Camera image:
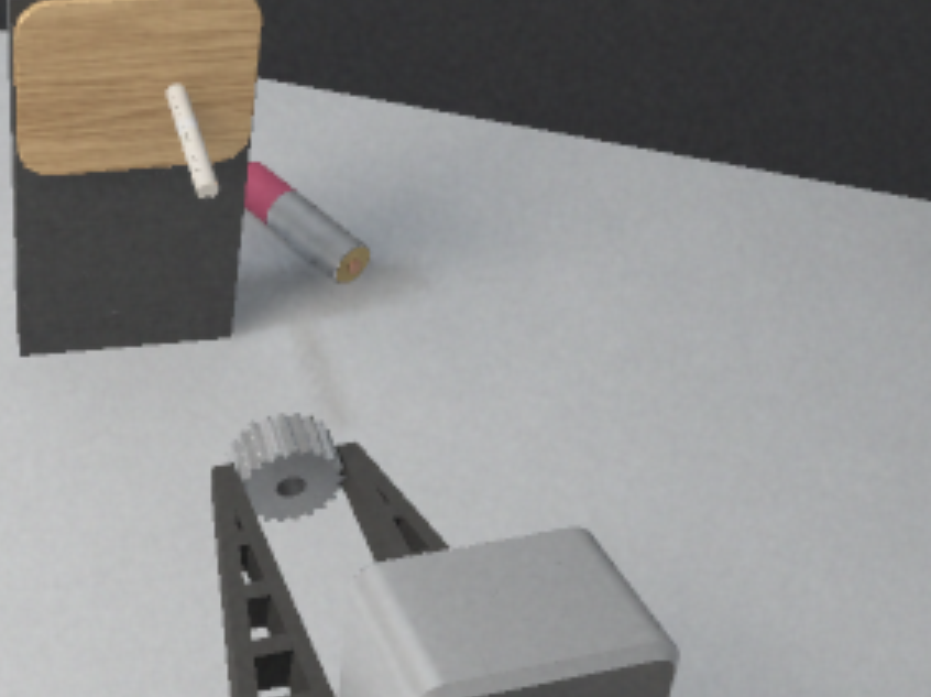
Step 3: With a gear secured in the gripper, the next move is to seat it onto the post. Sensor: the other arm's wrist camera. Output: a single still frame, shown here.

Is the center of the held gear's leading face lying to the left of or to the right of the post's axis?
left

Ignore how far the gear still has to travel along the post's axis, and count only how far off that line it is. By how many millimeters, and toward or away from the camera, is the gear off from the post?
2.3 mm toward the camera.

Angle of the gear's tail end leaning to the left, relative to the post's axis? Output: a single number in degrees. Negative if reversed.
0
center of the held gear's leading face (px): (279, 449)
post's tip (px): (208, 191)
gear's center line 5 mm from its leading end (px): (285, 469)
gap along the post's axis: 79.6 mm
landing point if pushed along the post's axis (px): (196, 186)
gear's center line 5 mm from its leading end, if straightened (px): (285, 469)
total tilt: 0°
